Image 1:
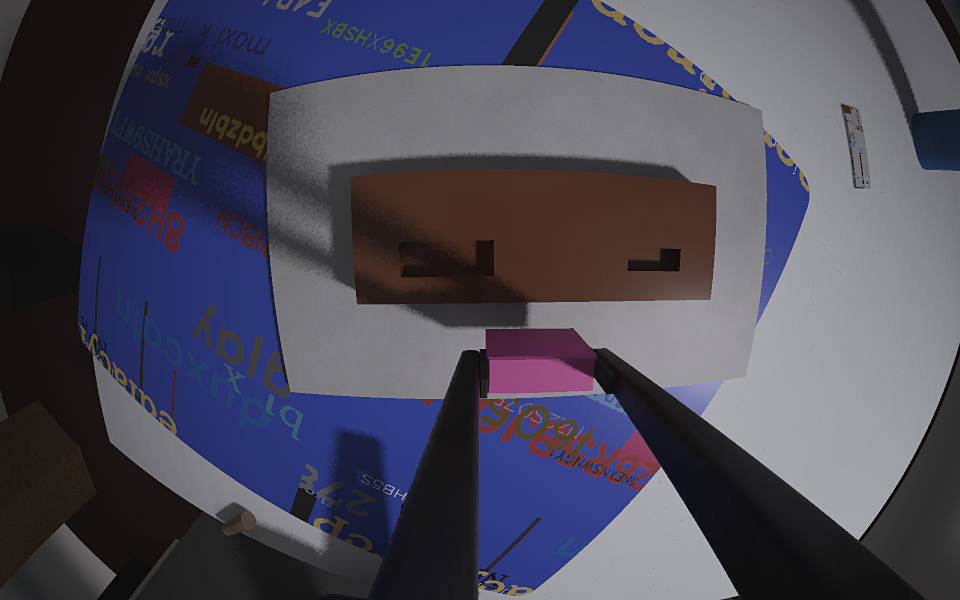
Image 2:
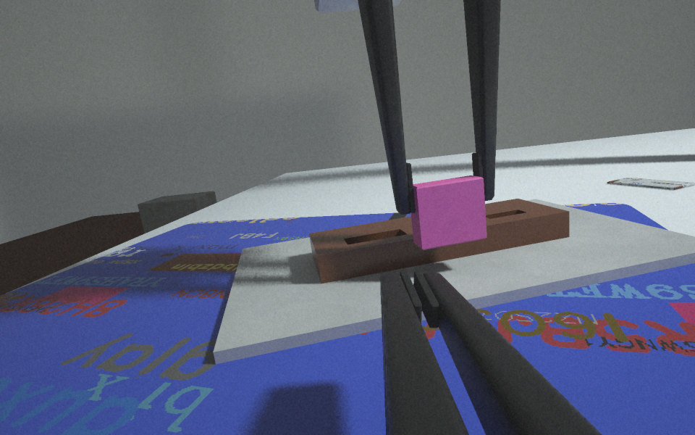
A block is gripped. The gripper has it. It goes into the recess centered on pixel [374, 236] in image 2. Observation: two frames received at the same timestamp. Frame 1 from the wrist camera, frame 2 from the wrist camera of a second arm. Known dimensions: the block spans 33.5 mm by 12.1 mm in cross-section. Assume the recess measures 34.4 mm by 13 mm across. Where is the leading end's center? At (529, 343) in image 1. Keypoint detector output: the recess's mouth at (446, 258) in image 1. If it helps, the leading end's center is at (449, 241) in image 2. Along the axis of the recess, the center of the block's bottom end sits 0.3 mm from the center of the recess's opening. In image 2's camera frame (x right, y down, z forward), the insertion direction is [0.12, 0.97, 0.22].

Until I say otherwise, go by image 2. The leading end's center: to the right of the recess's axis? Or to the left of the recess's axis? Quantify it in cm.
3.91 cm right
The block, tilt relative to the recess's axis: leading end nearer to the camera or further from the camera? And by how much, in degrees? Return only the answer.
1° nearer
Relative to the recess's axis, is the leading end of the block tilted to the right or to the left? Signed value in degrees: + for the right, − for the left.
0
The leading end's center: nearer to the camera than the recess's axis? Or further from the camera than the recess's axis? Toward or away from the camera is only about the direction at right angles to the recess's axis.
Nearer
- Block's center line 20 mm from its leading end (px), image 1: (537, 362)
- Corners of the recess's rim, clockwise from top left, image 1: (398, 242), (493, 240), (494, 276), (400, 277)
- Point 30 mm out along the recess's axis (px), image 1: (436, 270)
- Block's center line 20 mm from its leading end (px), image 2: (446, 202)
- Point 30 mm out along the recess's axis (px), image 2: (369, 184)
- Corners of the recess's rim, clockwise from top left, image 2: (343, 238), (400, 229), (407, 234), (347, 244)
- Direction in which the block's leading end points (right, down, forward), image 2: [0.13, 0.97, 0.20]
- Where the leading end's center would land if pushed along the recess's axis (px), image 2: (449, 242)
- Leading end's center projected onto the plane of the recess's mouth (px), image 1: (529, 343)
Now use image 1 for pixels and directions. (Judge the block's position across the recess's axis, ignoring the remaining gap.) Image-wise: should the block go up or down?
Up
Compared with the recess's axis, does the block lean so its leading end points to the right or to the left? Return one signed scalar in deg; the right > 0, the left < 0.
0
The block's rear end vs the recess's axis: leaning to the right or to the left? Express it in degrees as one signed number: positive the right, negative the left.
0
